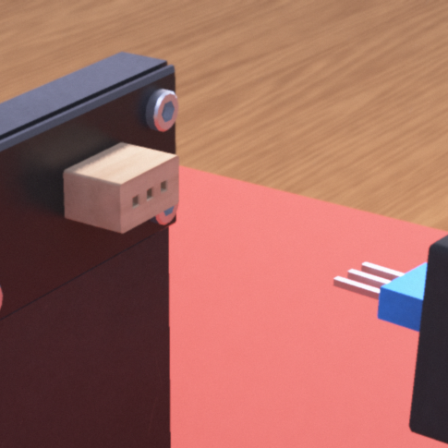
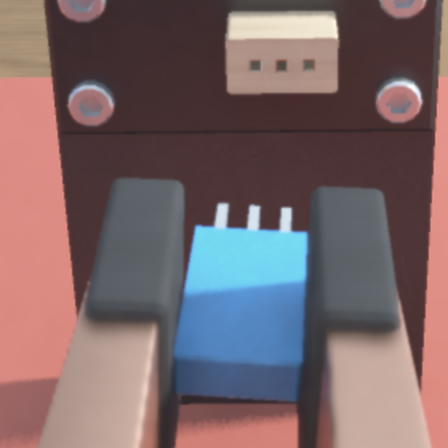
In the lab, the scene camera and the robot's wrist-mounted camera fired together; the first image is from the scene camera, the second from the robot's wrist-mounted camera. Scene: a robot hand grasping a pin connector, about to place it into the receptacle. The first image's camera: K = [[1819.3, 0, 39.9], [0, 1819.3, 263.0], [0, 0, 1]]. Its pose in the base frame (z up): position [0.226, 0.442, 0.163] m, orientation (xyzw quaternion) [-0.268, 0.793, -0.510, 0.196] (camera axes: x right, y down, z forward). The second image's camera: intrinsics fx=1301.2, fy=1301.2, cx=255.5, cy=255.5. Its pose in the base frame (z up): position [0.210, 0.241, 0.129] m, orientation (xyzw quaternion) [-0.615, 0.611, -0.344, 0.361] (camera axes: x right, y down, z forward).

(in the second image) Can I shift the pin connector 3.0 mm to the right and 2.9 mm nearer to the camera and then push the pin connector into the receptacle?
Not yet. Tilt the pin connector's rear end 2° to the right, pivoting on its tip. Twist it 3° anticlockwise, as seen from its rear end. Then make that move, and guide it straight in.
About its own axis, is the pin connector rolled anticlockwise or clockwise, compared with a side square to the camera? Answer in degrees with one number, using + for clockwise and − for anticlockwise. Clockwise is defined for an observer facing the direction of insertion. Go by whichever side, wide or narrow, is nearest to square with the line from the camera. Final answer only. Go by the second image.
-3
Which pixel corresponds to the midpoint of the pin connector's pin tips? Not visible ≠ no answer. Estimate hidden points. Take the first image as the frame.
(349, 273)
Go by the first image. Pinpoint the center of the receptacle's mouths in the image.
(150, 193)
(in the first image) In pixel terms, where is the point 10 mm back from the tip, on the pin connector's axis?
(415, 294)
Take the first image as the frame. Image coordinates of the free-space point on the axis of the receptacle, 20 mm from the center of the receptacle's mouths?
(267, 223)
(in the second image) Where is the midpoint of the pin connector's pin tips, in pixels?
(254, 210)
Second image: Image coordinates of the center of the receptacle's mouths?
(282, 65)
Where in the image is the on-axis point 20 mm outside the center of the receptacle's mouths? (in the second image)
(282, 129)
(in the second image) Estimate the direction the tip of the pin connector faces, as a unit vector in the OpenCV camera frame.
[0.05, -0.53, 0.85]
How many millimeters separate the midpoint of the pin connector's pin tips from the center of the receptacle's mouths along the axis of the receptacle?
35.0 mm
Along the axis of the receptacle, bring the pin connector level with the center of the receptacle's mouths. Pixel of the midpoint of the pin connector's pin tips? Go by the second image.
(259, 86)
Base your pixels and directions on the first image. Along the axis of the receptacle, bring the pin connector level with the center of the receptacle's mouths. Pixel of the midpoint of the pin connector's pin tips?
(138, 218)
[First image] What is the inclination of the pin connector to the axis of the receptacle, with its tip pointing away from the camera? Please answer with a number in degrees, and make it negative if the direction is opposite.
1
